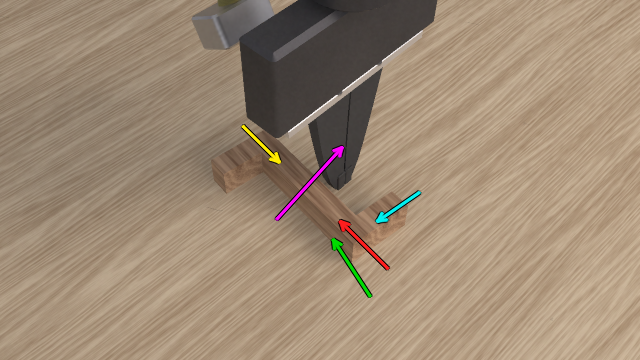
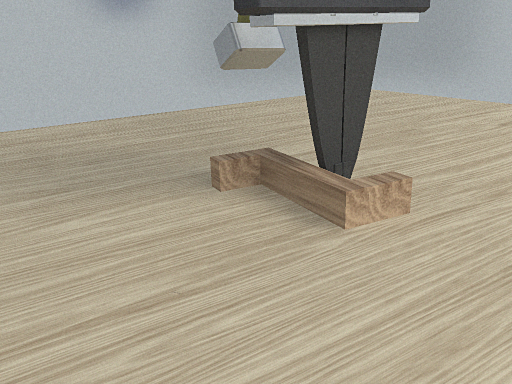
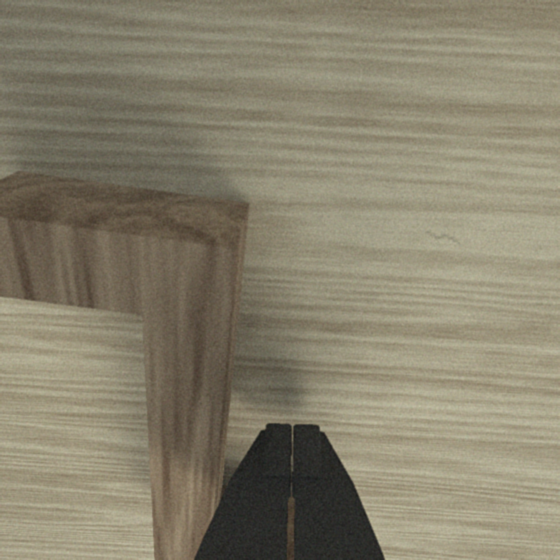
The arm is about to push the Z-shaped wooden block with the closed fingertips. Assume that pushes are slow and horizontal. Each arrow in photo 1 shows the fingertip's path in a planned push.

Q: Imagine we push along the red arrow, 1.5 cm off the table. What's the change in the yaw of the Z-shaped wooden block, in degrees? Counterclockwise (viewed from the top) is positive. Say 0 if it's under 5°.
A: 0
